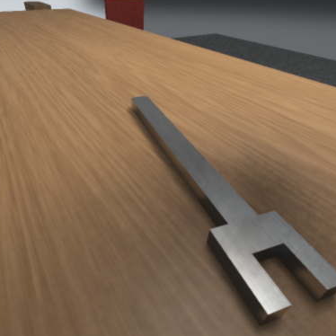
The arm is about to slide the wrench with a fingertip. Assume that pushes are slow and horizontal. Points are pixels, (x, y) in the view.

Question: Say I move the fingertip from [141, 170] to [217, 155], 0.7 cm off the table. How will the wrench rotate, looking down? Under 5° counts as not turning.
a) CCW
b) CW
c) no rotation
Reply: b
